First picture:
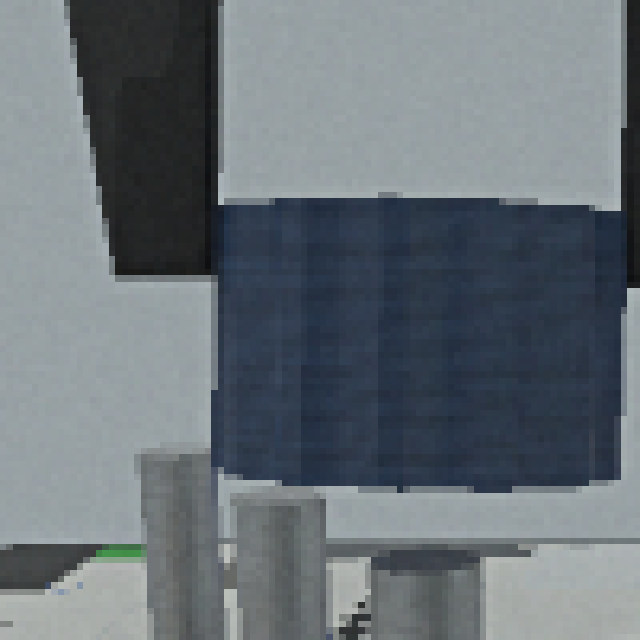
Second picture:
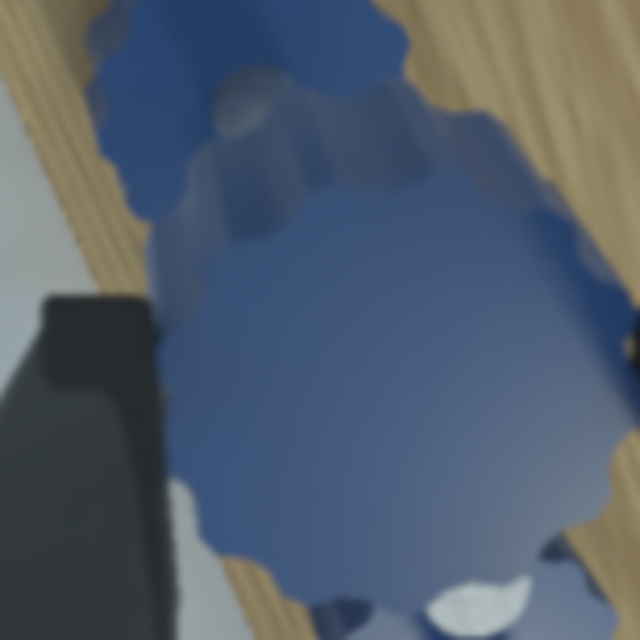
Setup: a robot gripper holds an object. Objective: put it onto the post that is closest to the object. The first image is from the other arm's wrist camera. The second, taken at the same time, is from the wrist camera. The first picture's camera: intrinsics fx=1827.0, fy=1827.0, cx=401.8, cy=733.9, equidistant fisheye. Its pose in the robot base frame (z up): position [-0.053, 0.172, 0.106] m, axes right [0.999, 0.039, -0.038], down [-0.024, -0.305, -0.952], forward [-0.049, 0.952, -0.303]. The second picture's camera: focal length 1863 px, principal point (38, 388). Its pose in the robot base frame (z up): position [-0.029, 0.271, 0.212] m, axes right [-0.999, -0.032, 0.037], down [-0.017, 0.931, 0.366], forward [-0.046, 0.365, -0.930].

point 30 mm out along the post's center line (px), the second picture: (424, 366)
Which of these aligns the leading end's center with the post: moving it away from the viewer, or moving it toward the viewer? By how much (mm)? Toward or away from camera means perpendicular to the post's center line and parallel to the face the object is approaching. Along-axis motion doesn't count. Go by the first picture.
2.5 mm toward
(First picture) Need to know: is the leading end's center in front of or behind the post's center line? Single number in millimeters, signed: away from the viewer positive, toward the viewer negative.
2.5
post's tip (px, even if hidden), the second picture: (334, 228)
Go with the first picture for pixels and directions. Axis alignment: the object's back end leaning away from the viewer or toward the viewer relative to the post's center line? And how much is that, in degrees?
4.1 deg away
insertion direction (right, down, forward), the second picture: [-0.04, -0.37, 0.93]
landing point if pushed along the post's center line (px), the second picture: (338, 258)
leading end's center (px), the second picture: (354, 285)
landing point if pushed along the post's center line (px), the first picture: (419, 553)
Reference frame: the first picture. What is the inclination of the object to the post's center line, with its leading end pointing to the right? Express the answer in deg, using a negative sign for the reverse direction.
-3.2
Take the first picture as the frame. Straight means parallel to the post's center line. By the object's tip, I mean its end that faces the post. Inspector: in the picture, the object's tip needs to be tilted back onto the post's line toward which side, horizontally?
Right
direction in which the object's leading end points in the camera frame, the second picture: [0.02, -0.43, 0.90]
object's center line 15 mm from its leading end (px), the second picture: (385, 371)
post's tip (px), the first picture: (425, 560)
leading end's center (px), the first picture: (416, 470)
